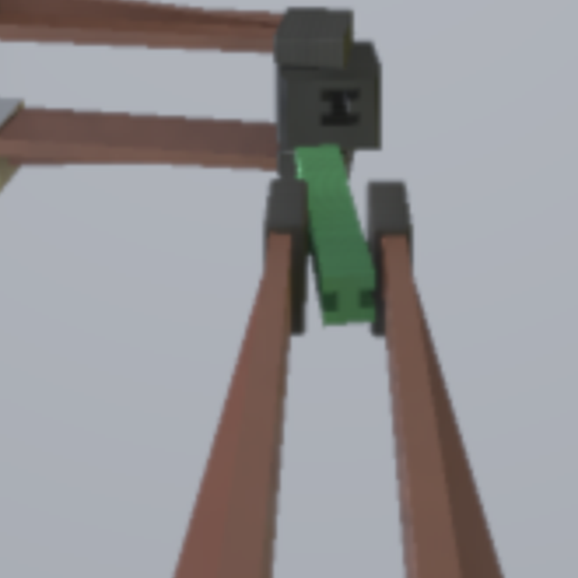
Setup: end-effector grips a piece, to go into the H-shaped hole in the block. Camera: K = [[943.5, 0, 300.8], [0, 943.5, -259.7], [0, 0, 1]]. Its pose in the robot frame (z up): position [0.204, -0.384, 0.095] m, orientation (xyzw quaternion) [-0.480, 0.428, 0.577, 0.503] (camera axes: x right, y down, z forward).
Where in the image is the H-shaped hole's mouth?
(339, 107)
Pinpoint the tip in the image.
(317, 166)
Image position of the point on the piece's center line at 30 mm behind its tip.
(340, 265)
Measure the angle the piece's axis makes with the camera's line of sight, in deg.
31 degrees
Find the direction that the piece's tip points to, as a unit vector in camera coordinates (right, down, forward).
[-0.11, -0.10, 0.99]
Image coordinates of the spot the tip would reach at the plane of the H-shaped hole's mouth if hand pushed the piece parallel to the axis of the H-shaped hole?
(306, 104)
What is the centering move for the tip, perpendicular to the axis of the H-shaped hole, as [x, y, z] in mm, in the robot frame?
[-1.2, 1.8, -7.2]
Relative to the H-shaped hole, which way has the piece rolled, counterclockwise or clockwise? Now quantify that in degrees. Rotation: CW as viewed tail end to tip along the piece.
0 degrees
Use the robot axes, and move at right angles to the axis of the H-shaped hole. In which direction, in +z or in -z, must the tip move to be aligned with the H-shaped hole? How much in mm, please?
-z, 7.2 mm
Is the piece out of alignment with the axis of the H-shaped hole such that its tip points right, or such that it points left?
Left
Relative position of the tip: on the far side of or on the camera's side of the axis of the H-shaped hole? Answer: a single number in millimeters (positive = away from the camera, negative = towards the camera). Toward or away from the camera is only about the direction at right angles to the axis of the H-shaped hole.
-2.4
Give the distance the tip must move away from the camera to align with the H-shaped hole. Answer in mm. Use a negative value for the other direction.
2.4
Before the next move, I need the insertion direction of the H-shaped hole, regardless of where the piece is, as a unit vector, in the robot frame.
[0.00, 0.97, 0.25]
